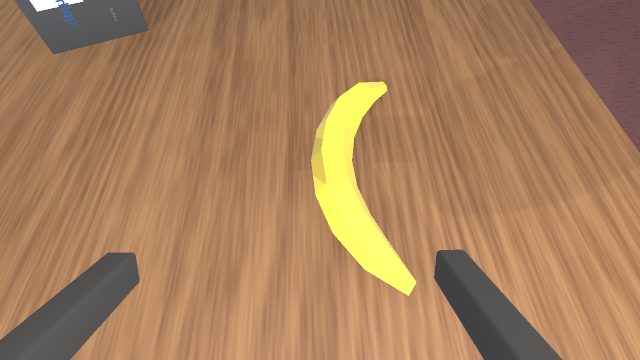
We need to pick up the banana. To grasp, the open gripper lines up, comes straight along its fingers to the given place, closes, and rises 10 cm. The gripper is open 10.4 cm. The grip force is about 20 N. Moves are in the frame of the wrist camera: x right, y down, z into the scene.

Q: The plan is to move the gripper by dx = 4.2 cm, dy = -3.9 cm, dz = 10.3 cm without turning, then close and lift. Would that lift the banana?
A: Yes

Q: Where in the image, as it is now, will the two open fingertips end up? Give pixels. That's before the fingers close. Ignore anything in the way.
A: (286, 166) and (445, 165)

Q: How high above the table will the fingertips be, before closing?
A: 1.3 cm
